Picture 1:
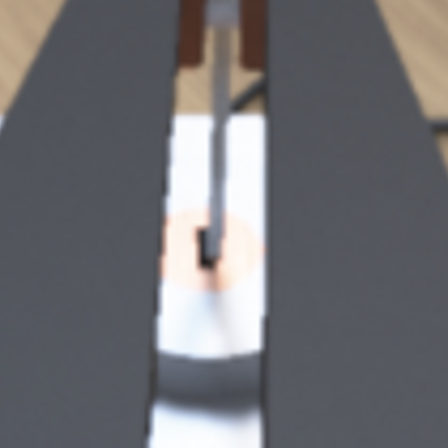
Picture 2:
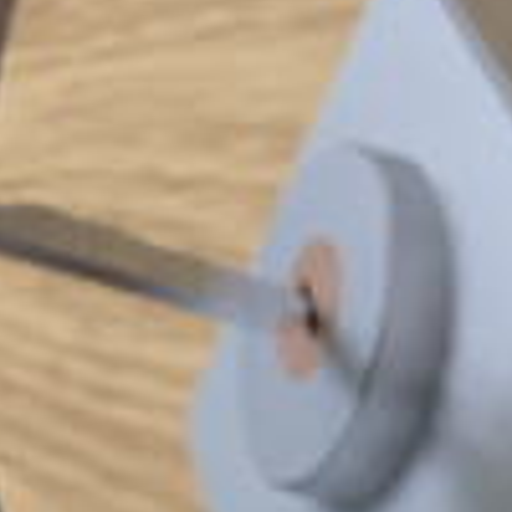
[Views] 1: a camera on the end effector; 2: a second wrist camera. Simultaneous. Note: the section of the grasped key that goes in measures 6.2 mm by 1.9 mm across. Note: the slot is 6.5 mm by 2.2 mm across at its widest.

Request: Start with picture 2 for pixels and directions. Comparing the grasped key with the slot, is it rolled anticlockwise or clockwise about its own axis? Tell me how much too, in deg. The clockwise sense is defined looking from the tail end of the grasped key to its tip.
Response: Clockwise, 4°
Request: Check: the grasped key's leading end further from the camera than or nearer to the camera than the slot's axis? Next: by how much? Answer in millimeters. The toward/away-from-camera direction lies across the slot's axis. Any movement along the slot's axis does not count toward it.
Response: Nearer, 2.6 mm
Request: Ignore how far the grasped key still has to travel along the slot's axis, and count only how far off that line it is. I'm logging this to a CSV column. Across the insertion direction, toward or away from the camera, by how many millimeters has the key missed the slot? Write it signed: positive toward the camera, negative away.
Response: 2.6
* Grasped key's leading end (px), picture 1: (215, 254)
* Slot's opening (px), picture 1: (205, 248)
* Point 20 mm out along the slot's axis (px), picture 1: (211, 99)
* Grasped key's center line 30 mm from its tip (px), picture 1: (223, 24)
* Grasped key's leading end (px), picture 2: (302, 312)
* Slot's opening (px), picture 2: (308, 309)
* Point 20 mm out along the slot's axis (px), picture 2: (87, 242)
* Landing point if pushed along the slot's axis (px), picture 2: (319, 317)
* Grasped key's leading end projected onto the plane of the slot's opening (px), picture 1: (214, 265)
